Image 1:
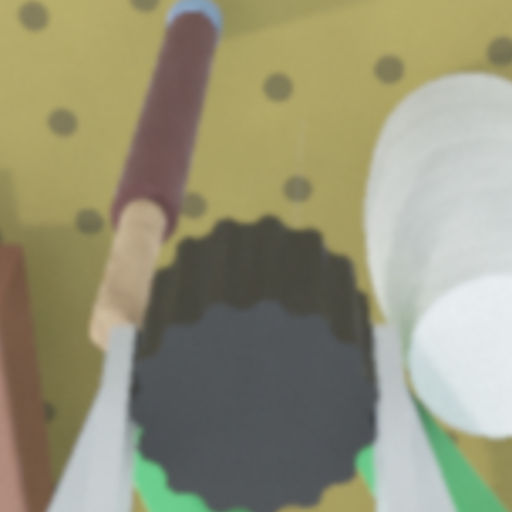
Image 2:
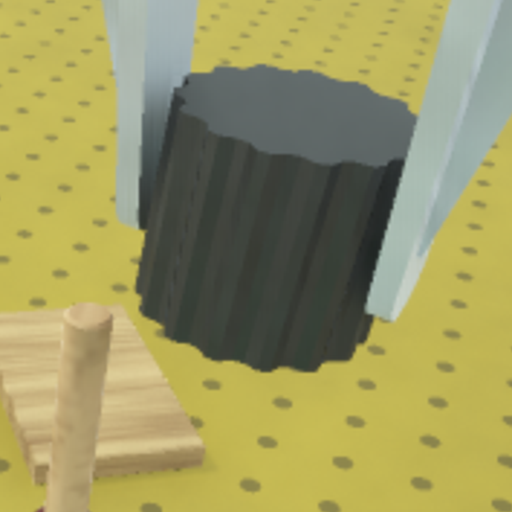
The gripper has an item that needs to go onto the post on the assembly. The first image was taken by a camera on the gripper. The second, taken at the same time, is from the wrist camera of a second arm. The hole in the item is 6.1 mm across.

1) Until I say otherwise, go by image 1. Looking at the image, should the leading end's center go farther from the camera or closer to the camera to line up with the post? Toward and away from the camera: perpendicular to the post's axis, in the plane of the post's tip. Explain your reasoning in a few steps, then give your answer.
Image 1: leading end at (257, 318), post at (113, 332)
Image 2: leading end at (249, 308), post at (89, 313)
Let g be the gap along the axis, d the offset away from image 1's camera, and s the offset to the right in image 1
s ≈ 16.0 mm
In image 1 it looks -5.6 mm out along the axis: 0.51 g + 0.86 d - 0.08 s = -5.6
In image 2 it looks 2.2 mm out along the axis: 0.87 g - 0.4 d - 0.3 s = 2.2
Solving: g = 4.5 mm, d = -7.7 mm
So: farther
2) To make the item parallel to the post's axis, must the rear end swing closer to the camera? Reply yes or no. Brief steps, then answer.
Leading end at (257, 318)
20 mm back along its center line: (254, 407)
If it were straight, that would be at (247, 413)
The difference has a component of 7.1 px closer to the camera
At about 8.28 px/mm, that's 7.1 / 8.28 = 0.9 mm
Its rear end leans asin(0.9 / 20) = 3° that way, so its leading end points farther from the camera
So: no
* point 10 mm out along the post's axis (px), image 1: (102, 376)
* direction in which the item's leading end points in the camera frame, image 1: [0.00, -0.49, 0.87]
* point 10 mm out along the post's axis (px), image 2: (98, 231)
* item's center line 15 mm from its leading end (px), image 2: (286, 175)
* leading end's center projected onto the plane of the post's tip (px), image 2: (242, 344)
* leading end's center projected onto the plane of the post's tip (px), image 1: (258, 300)
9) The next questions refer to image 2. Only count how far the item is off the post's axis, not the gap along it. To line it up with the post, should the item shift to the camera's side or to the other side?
the other side
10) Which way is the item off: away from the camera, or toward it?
toward
